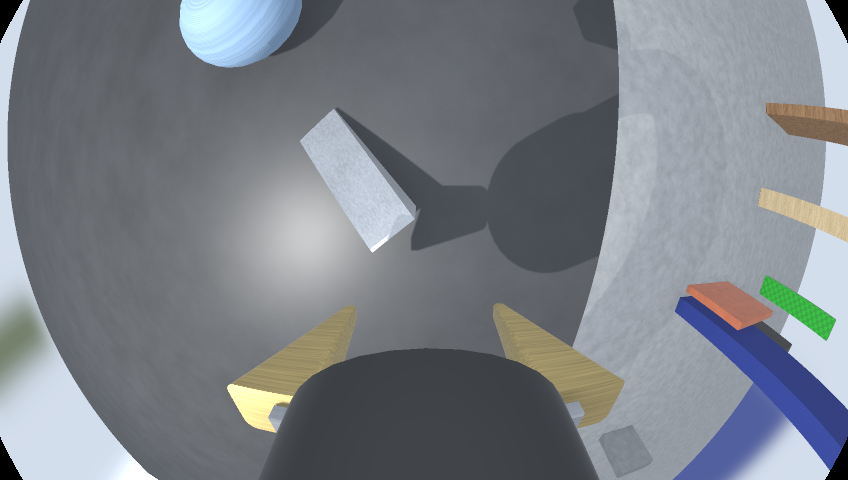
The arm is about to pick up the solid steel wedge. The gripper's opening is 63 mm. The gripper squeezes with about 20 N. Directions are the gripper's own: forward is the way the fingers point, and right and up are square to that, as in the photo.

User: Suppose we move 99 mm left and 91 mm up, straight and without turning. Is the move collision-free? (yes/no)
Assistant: yes

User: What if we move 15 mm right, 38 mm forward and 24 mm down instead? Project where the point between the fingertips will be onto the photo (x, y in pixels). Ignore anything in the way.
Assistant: [450, 311]

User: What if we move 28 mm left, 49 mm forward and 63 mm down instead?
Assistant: [386, 349]

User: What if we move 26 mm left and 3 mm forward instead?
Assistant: [368, 308]
